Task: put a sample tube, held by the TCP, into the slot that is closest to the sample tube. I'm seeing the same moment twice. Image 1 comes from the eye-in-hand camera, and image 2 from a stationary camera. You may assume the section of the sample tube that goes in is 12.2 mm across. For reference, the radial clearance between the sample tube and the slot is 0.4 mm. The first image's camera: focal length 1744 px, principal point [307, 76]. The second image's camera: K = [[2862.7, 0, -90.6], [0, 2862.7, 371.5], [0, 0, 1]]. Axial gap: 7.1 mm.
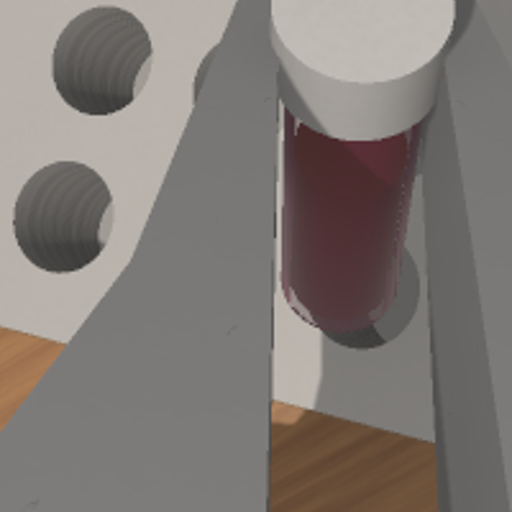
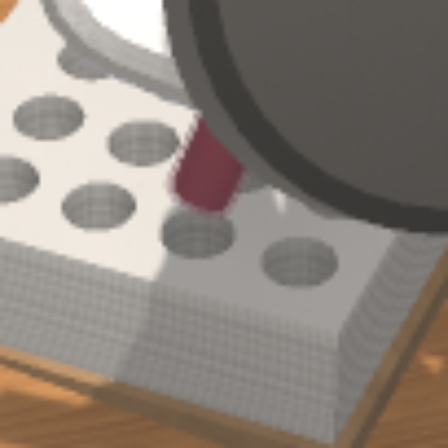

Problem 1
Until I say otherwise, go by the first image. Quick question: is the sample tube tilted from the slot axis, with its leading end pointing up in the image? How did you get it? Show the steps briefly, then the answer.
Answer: Leading end at [339, 282]
50 mm back along its center line: [362, 8]
If it were straight, that would be at [133, 241]
The difference has a component of 274.3 px up in the image
At about 12.64 px/mm, that's 274.3 / 12.64 = 21.7 mm
Its rear end leans asin(21.7 / 50) = 26° that way, so its leading end points down in the image
So: no
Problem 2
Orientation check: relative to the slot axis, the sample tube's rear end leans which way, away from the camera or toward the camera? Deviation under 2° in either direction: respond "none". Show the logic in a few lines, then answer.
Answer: Leading end at [339, 282]
50 mm back along its center line: [362, 8]
If it were straight, that would be at [133, 241]
The difference has a component of 145.7 px toward the camera
At about 11.68 px/mm, that's 145.7 / 11.68 = 12.5 mm
Its rear end leans asin(12.5 / 50) = 14° that way, so its leading end points away from the camera
So: toward
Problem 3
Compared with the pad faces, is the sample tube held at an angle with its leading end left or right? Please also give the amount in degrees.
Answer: 0°
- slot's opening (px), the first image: [361, 288]
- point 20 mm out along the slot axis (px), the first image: [298, 275]
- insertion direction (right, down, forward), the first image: [0.34, 0.17, 0.93]
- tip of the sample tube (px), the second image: [196, 201]
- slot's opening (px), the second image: [197, 233]
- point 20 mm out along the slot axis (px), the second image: [196, 143]
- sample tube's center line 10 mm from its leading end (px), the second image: [219, 150]
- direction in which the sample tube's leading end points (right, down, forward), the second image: [-0.35, 0.84, 0.42]
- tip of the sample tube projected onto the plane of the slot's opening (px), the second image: [196, 233]
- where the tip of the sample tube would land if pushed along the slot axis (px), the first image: [360, 286]
